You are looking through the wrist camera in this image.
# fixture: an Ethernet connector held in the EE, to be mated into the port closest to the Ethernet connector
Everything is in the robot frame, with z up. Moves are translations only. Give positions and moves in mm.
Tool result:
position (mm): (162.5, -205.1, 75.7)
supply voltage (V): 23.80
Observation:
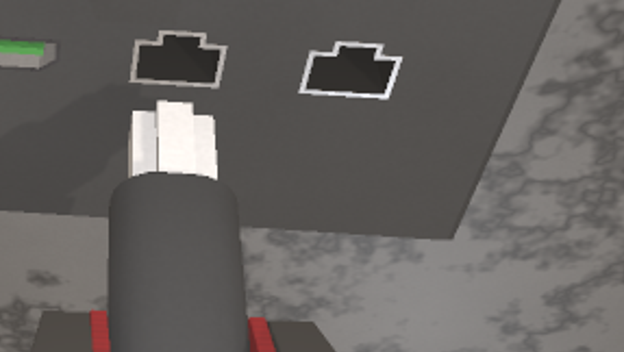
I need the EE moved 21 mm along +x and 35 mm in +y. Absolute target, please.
(183.5, -170.1, 75.7)
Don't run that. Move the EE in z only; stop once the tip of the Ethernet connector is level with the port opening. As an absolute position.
(162.5, -205.1, 65.3)
